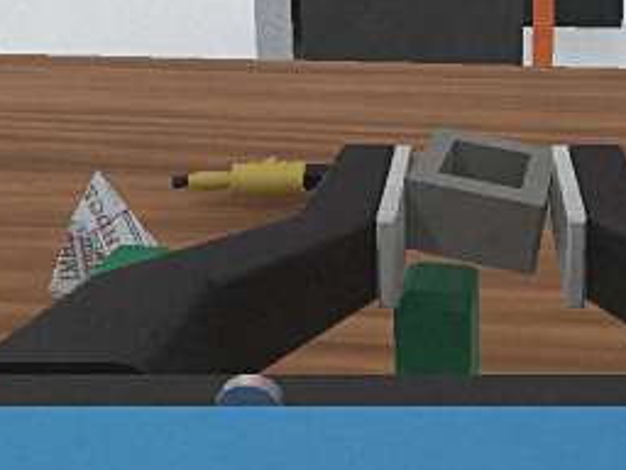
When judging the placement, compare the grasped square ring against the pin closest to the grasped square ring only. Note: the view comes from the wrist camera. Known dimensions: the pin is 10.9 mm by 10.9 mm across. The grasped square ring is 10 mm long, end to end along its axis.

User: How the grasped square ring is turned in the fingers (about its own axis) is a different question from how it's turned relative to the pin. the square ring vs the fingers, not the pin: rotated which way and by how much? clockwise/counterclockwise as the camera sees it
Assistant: clockwise, 10°

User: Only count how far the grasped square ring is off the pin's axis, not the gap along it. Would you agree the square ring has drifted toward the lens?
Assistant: Yes

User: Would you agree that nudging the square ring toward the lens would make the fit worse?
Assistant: Yes

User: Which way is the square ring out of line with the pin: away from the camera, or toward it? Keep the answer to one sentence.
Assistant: It is out of line toward the camera.

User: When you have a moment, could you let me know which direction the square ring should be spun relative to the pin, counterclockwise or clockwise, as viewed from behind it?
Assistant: Counterclockwise

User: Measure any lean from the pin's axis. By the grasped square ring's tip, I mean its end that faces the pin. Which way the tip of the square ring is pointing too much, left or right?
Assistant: It points too much to the left.

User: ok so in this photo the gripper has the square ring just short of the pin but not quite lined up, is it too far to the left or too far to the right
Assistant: too far to the right
